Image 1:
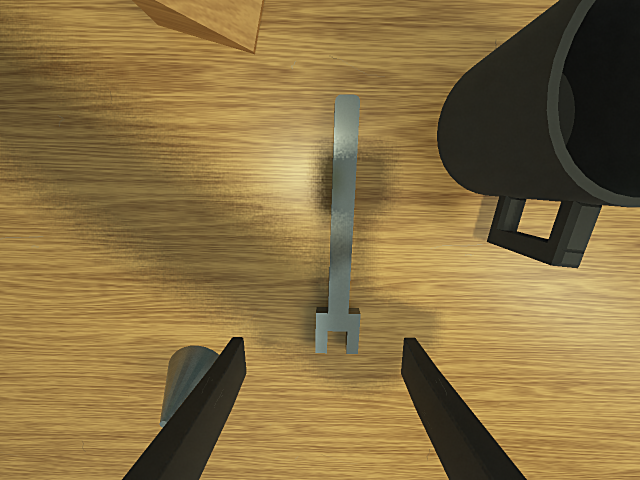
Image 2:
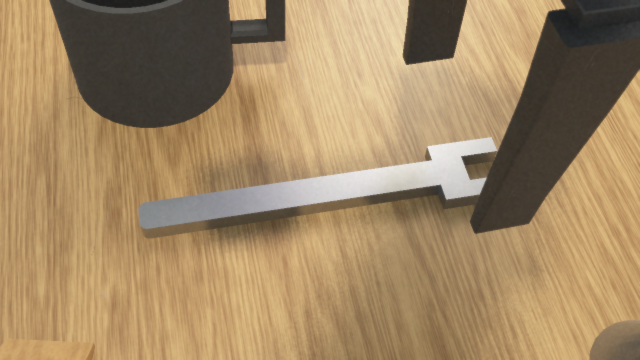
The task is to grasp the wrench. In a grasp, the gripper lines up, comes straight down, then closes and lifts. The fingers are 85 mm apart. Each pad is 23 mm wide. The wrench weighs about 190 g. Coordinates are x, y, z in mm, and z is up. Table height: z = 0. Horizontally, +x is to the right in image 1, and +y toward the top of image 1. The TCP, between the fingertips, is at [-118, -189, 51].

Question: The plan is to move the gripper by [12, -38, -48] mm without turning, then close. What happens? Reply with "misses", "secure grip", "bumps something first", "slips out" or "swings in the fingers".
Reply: secure grip
